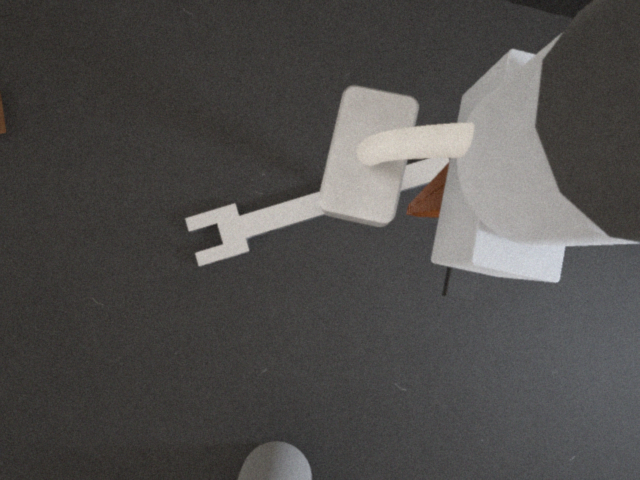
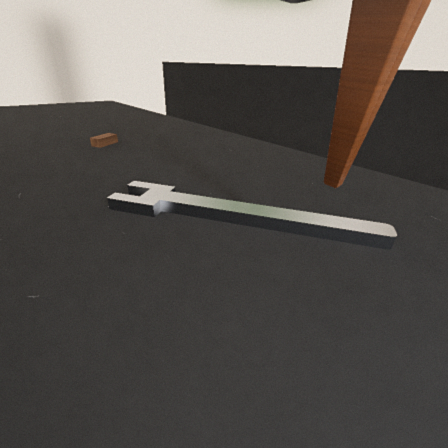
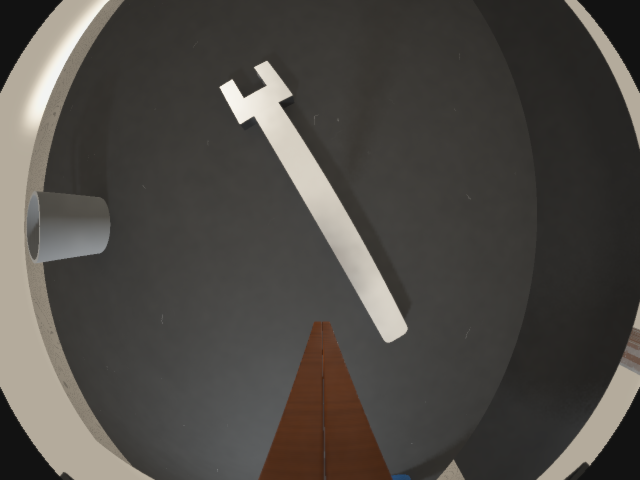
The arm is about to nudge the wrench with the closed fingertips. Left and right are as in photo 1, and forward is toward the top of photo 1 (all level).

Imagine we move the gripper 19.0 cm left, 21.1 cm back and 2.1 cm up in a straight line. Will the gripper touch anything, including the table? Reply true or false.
false
